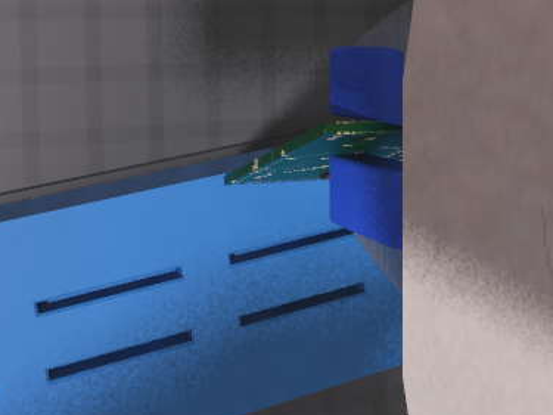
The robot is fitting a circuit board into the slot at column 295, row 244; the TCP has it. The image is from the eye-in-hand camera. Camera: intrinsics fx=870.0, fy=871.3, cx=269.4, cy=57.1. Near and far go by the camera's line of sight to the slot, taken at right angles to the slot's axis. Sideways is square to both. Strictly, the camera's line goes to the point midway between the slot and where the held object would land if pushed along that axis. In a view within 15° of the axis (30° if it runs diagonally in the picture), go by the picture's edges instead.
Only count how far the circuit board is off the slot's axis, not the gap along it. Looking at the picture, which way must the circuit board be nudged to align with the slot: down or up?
Down
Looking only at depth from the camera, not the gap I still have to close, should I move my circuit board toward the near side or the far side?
Toward the far side.
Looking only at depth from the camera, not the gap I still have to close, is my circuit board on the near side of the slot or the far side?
It's on the near side.
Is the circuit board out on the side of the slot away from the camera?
No
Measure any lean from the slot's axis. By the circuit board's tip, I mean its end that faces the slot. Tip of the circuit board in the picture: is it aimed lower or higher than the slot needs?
lower
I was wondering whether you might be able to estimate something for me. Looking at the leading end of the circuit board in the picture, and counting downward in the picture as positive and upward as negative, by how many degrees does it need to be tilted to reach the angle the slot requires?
-13°
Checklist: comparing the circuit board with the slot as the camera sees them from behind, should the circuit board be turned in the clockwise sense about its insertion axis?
No
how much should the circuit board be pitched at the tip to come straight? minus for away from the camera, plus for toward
+8°
